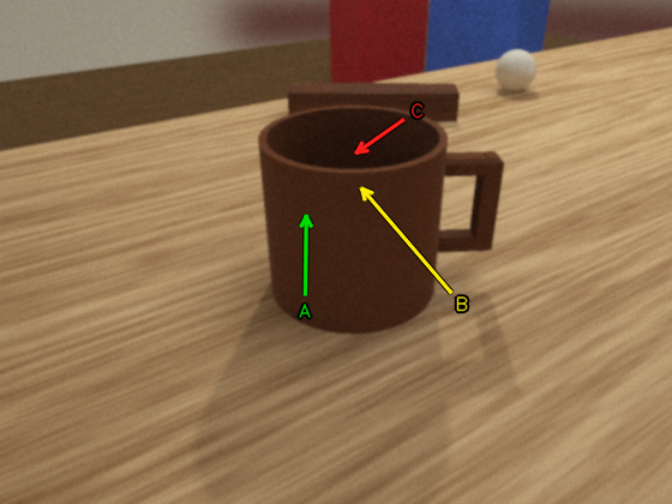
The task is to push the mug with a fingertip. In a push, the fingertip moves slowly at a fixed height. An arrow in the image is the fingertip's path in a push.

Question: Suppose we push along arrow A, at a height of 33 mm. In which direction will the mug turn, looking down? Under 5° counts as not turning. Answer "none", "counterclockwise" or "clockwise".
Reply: clockwise
